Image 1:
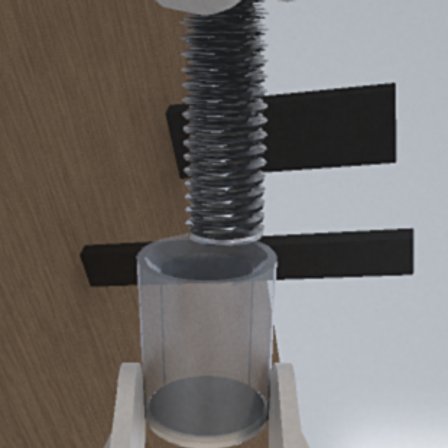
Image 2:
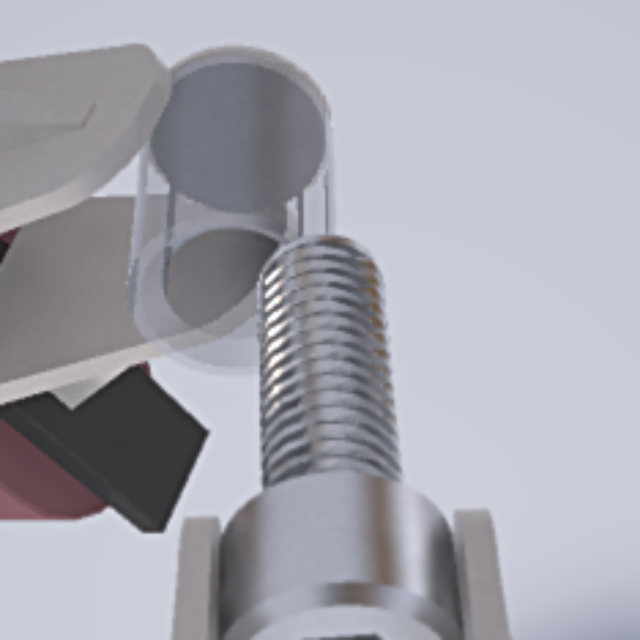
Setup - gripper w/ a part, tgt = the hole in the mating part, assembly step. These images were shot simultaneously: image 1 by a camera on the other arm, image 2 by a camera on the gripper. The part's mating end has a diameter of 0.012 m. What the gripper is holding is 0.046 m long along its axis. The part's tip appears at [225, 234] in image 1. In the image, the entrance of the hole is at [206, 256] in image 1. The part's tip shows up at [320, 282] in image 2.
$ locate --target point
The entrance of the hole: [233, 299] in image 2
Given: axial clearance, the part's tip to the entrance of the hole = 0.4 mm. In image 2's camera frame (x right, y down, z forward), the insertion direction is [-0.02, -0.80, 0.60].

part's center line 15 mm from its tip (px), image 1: [225, 130]
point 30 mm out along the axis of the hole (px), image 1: [206, 22]
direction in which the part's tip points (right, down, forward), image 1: [0.02, 0.86, 0.51]
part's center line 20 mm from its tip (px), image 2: [329, 432]
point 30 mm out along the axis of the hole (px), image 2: [226, 543]
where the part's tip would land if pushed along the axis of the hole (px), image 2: [320, 279]
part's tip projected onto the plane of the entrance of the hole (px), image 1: [225, 237]
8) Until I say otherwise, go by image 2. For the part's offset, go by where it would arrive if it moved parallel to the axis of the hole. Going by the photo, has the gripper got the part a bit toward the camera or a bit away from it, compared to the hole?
A bit toward the camera, 2.5 mm.
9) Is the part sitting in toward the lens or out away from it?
in
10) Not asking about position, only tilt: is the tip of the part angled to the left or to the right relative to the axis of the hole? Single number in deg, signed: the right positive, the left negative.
-1
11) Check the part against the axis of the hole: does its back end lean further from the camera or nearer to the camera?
nearer
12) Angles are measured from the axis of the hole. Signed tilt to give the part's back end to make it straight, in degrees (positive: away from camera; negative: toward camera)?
+2°
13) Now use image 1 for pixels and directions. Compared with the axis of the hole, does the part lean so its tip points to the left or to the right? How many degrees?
1° right
